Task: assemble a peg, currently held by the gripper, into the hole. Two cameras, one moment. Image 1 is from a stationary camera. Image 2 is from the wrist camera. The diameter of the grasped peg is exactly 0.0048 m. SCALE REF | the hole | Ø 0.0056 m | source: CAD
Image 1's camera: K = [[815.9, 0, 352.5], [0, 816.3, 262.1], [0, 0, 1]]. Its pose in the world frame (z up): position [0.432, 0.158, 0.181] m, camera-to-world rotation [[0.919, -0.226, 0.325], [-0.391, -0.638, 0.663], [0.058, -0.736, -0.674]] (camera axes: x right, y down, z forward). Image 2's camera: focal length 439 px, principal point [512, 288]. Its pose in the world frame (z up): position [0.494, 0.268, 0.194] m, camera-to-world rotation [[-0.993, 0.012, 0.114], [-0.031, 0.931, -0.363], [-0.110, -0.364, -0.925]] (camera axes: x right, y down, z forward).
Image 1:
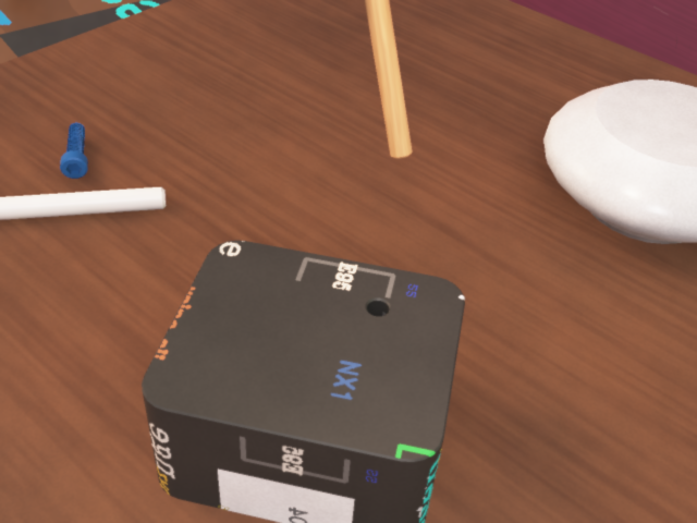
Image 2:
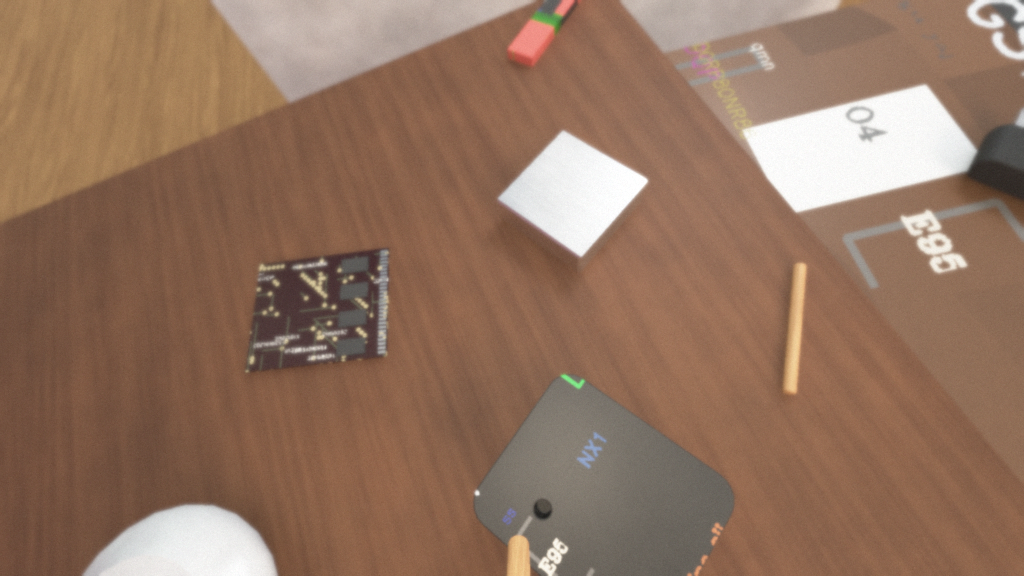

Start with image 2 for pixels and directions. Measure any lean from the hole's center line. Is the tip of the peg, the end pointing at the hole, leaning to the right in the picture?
No
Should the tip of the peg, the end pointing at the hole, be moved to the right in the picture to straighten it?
Yes
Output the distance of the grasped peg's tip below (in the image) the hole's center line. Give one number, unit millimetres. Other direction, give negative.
3.3
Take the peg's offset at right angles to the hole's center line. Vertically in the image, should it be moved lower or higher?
Higher
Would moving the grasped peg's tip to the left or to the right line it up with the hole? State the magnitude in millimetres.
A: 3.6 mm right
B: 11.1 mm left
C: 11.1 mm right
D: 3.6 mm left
A
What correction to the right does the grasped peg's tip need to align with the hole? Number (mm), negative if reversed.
3.6
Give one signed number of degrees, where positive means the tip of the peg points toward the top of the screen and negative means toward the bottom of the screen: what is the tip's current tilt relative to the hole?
21
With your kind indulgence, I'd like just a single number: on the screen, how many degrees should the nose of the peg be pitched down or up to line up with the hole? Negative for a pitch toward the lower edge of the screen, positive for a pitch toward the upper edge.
-21°
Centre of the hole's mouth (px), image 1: [378, 307]
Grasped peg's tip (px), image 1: [401, 155]
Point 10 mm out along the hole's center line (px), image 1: [381, 278]
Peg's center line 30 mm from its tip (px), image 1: [379, 15]
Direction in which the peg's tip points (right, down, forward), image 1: [0.18, 0.89, 0.42]
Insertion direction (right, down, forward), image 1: [-0.06, 0.74, 0.67]
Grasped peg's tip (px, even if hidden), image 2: [518, 544]
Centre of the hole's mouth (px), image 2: [542, 509]
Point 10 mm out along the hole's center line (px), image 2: [540, 513]
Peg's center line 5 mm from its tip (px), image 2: [518, 557]
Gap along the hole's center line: 42.8 mm
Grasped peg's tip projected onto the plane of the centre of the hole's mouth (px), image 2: [531, 521]
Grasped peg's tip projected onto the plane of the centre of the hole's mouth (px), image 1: [385, 294]
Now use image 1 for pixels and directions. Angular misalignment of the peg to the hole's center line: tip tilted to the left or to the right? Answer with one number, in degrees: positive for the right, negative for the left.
15
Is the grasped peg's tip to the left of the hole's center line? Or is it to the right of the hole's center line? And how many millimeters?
Right, 1.3 mm
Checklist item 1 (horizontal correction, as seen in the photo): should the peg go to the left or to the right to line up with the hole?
Left
